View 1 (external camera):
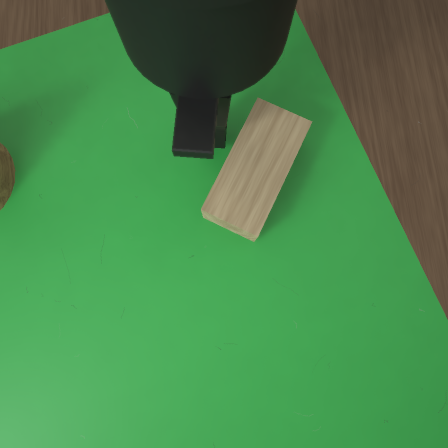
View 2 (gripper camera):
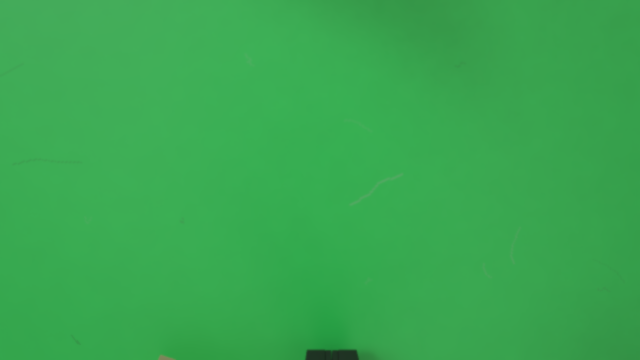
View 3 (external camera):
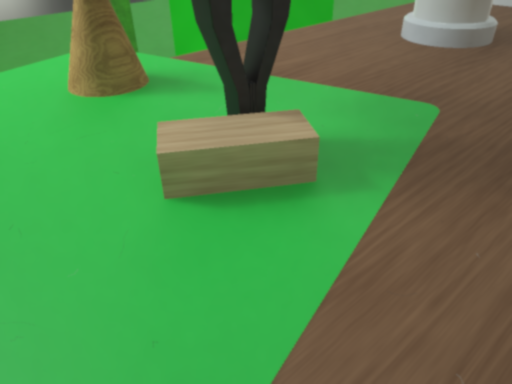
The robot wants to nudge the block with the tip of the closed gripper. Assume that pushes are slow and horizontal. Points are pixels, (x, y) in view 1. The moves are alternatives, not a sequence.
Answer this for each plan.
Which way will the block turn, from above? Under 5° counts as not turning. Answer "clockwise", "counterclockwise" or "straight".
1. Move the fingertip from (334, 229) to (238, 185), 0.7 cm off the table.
clockwise
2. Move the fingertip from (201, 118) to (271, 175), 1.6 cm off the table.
clockwise
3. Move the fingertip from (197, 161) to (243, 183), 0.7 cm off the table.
counterclockwise
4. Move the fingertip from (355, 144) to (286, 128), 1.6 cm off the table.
counterclockwise
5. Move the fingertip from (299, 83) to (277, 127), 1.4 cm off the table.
straight
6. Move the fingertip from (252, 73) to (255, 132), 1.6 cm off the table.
straight
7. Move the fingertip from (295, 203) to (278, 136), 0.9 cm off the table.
counterclockwise
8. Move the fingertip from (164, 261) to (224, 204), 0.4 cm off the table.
straight
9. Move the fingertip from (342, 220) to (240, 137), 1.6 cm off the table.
counterclockwise
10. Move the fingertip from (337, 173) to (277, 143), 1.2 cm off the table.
counterclockwise
